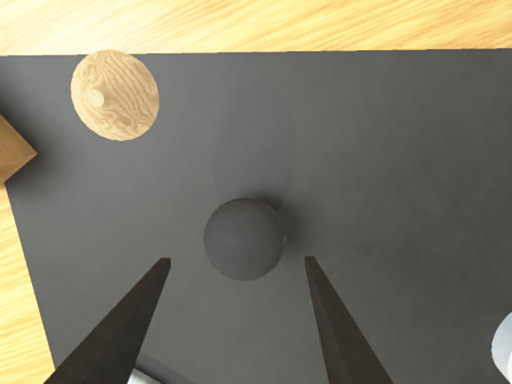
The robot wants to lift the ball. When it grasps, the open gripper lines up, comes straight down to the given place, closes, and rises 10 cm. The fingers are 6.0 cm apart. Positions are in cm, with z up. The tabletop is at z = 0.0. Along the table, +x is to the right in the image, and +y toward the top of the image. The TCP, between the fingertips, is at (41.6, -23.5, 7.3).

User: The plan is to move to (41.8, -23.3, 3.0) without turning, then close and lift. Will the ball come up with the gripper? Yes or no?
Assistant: No

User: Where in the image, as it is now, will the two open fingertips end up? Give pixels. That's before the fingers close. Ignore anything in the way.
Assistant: (192, 219) and (296, 218)

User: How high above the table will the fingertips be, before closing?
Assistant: 3.0 cm

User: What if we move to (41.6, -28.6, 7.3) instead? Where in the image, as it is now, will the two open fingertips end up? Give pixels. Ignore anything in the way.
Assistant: (179, 350) and (299, 350)

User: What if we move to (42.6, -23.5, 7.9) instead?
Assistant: (189, 268) and (328, 266)

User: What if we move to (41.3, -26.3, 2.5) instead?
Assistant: (188, 260) and (285, 259)

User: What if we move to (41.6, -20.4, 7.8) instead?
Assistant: (161, 200) and (309, 198)

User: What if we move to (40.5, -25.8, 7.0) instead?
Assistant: (153, 299) and (277, 298)

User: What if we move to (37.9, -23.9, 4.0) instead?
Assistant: (119, 236) and (227, 235)

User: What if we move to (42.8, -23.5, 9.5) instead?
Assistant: (186, 290) and (342, 288)
